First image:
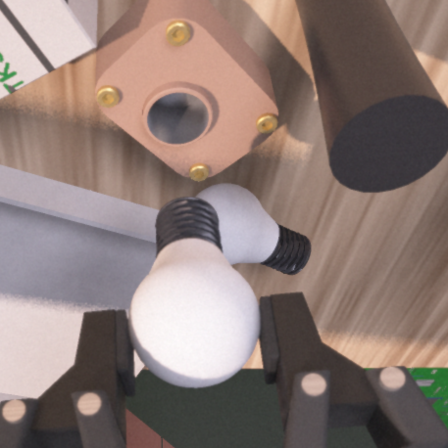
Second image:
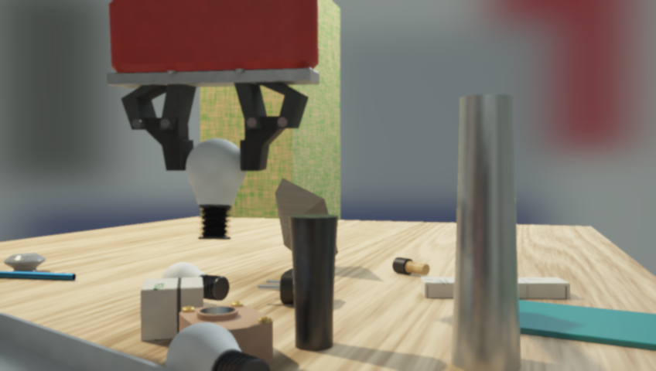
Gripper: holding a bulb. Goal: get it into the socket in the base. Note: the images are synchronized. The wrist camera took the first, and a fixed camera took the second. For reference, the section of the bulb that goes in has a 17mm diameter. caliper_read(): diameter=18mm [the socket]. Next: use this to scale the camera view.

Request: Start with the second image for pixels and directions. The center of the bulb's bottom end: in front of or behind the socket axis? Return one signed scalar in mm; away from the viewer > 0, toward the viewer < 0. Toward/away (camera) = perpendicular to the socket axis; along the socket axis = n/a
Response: -4.0
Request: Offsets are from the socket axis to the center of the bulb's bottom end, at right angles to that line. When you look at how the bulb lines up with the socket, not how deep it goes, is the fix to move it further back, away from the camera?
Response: Yes
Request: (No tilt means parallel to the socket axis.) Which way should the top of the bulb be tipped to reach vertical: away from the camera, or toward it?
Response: toward
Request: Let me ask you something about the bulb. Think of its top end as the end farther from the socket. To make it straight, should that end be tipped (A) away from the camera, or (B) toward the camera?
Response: B
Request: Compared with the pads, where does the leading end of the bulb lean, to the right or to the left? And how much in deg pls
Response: 1° right
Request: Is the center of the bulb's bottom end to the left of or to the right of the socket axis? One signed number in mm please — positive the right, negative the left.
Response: -1.4
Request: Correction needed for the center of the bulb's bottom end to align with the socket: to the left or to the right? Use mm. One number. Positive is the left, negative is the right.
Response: -1.4
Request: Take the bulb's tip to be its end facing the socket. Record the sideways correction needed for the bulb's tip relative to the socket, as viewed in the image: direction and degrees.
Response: Right, 2°
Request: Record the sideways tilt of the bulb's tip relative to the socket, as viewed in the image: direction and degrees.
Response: Left, 2°
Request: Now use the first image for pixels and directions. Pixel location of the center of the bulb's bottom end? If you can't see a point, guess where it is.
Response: [186, 220]
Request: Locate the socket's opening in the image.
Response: [177, 119]
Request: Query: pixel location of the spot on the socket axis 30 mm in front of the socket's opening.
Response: [184, 192]
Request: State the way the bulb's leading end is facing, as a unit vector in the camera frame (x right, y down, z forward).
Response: [-0.02, -0.76, 0.65]
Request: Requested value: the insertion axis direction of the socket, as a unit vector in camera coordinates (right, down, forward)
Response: [-0.04, -0.83, 0.55]
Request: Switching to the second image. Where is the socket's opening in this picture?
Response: [217, 310]
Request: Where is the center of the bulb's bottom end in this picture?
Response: [214, 239]
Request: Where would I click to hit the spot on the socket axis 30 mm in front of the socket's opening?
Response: [217, 250]
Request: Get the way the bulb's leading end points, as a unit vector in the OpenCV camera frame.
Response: [-0.01, 0.99, -0.10]
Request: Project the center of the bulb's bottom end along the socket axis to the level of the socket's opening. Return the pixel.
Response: [214, 312]
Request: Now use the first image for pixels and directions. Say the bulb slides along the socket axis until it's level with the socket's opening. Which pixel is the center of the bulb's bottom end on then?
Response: [179, 131]
